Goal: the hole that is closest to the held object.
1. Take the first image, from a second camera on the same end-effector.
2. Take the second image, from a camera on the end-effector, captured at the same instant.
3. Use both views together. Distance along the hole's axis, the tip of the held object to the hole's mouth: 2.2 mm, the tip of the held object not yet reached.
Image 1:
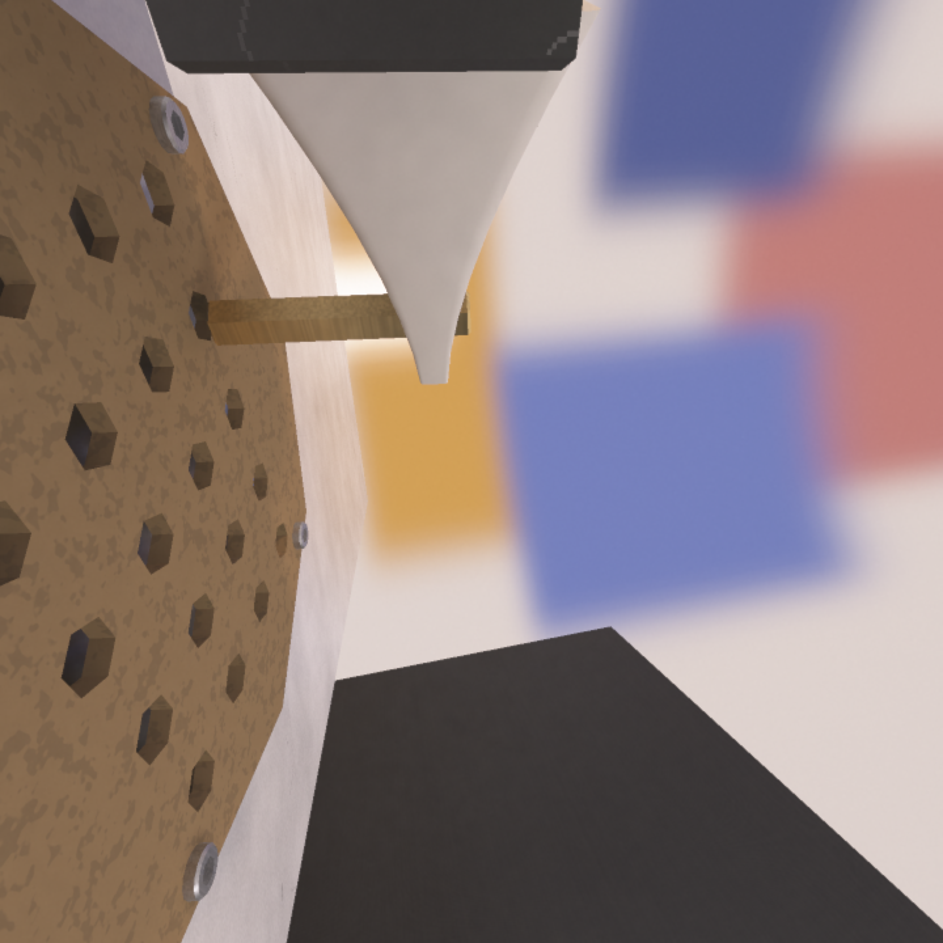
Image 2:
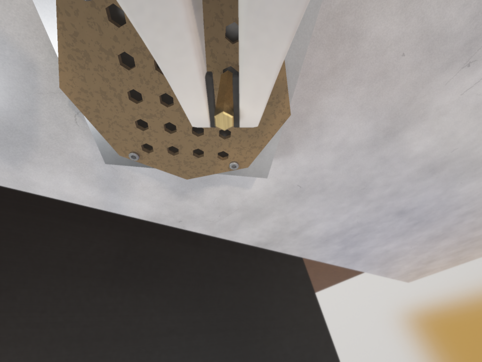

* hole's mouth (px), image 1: (201, 316)
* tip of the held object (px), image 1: (216, 323)
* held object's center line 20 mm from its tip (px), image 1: (343, 318)
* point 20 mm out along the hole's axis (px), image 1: (330, 313)
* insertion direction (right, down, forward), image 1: [-1.00, 0.03, -0.03]
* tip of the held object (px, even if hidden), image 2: (228, 78)
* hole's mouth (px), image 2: (230, 74)
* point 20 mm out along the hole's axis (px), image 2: (228, 93)
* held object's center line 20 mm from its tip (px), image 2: (226, 96)
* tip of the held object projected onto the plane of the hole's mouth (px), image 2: (228, 76)
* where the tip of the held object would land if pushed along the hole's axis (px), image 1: (202, 323)
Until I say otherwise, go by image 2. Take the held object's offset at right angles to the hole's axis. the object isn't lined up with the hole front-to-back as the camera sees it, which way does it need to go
forward, toward the camera
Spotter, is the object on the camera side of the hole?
No
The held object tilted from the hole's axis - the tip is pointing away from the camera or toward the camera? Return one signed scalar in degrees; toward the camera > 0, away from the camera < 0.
-1
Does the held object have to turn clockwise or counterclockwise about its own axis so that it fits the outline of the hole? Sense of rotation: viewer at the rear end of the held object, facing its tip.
clockwise
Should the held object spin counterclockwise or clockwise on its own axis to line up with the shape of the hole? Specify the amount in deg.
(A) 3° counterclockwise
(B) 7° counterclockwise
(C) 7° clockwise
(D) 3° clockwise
C
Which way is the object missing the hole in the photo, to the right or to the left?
It's missing it to the left.
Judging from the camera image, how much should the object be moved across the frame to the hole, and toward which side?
1 mm toward the right
